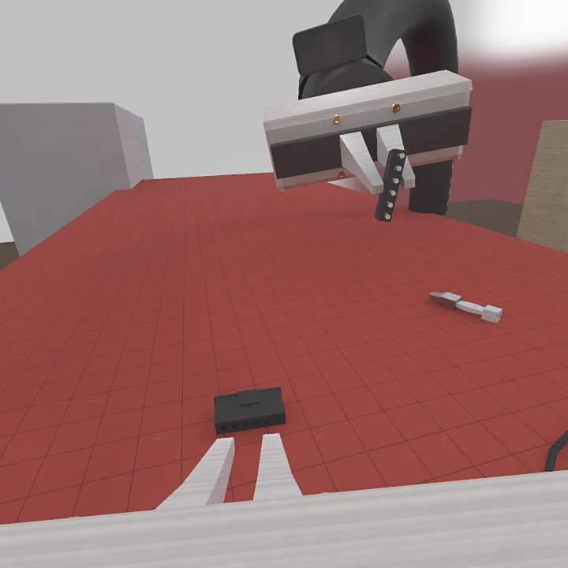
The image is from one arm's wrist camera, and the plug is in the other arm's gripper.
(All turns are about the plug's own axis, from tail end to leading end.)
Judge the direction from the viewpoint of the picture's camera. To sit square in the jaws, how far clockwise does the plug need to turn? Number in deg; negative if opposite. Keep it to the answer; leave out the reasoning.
-18

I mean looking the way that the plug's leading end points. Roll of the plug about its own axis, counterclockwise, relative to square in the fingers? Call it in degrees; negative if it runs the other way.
18

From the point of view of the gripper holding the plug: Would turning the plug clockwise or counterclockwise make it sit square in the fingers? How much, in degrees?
18° clockwise
